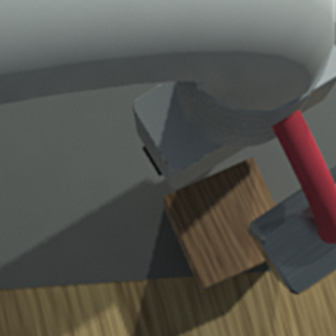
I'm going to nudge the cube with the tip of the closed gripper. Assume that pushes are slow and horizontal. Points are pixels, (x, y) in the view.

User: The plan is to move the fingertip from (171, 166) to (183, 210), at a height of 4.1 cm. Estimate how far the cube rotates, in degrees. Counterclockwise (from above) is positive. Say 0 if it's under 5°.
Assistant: 16

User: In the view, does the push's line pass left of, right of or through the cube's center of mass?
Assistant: Left of it

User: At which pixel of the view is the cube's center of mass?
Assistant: (225, 226)
